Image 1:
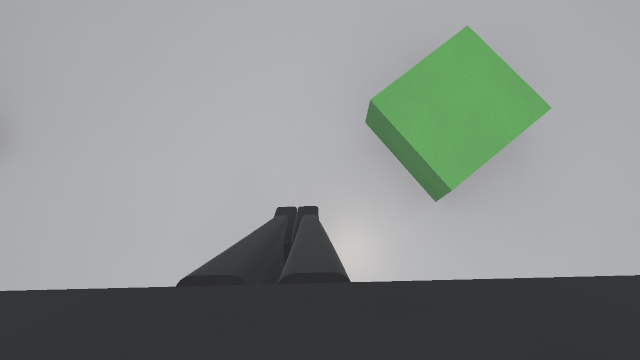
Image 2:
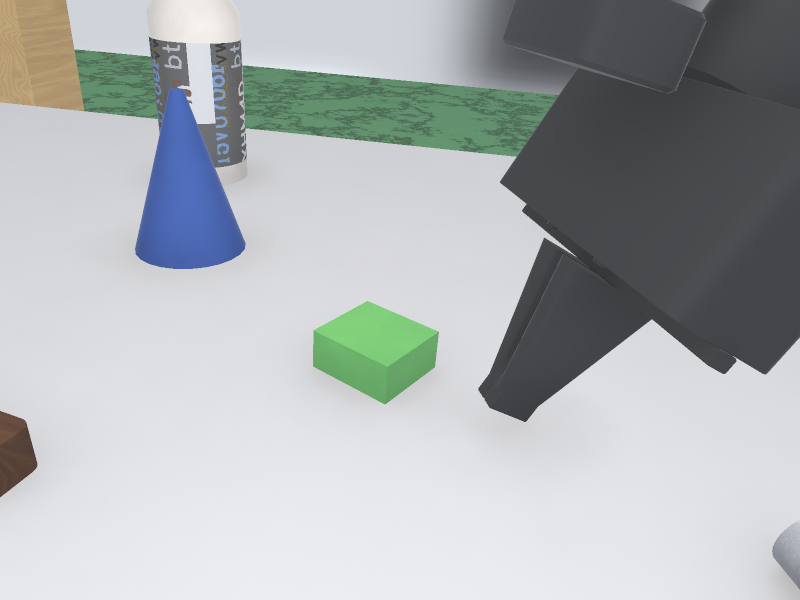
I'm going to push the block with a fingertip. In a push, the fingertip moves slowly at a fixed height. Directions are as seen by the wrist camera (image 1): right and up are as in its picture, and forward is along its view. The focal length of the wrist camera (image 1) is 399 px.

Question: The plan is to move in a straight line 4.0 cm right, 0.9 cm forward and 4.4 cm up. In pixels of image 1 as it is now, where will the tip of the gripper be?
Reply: (415, 105)

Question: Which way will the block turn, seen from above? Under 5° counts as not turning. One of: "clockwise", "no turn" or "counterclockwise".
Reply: clockwise
